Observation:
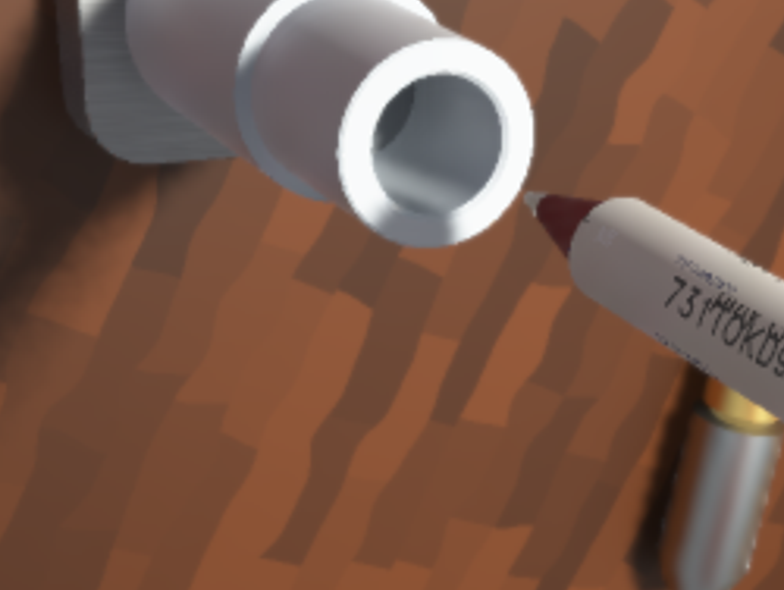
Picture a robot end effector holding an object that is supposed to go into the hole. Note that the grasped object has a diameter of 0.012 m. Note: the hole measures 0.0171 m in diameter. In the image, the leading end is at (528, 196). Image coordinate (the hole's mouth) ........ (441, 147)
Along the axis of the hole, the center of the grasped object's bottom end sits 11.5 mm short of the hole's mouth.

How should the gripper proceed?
Move the object 5.6 mm nearer to the camera. Then push it straight in.
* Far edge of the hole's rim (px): (494, 179)
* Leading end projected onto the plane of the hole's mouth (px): (477, 166)
